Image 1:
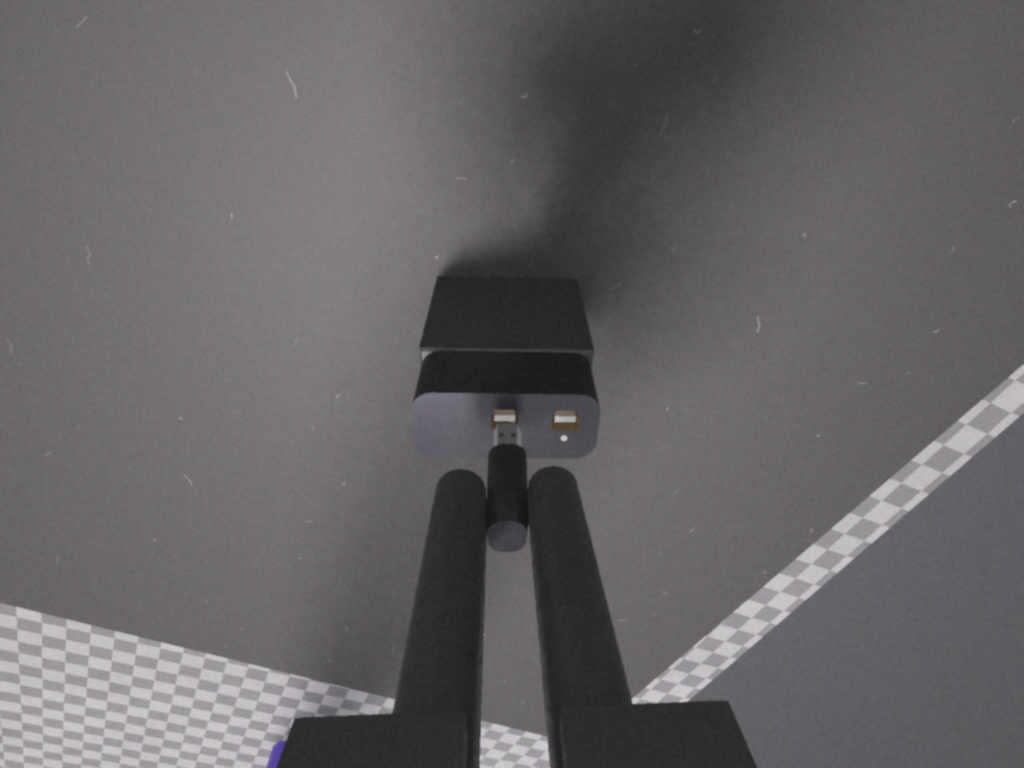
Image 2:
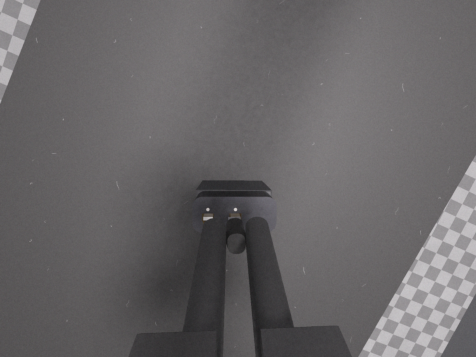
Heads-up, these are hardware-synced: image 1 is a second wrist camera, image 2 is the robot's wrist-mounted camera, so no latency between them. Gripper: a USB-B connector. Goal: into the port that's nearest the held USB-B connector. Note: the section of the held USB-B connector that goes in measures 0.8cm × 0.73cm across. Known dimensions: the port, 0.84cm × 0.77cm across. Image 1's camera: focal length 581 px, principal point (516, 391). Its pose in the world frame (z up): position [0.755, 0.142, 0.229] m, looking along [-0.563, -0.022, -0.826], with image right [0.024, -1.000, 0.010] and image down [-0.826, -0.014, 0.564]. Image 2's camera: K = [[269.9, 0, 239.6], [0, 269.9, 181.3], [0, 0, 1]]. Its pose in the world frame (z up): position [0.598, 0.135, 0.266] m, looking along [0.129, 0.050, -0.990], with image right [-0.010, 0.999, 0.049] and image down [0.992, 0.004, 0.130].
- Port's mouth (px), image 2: (235, 218)
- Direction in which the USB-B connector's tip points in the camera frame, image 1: [-0.01, -0.56, 0.83]
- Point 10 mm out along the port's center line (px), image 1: (504, 440)
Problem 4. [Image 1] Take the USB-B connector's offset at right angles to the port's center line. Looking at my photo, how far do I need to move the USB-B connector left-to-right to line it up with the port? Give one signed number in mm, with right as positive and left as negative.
-0.9 mm
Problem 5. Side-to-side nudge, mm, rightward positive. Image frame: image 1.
-0.9 mm
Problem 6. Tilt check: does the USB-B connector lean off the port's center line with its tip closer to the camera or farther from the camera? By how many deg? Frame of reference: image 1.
0°
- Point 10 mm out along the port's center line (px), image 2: (235, 223)
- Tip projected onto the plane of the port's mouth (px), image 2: (234, 219)
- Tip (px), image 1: (507, 432)
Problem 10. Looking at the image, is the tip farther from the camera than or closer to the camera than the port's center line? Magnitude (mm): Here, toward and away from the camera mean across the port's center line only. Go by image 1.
0.3 mm closer
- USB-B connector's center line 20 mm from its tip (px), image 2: (235, 231)
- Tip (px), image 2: (234, 222)
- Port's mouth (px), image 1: (504, 419)
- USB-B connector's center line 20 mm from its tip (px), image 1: (507, 478)
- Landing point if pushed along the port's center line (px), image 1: (507, 419)
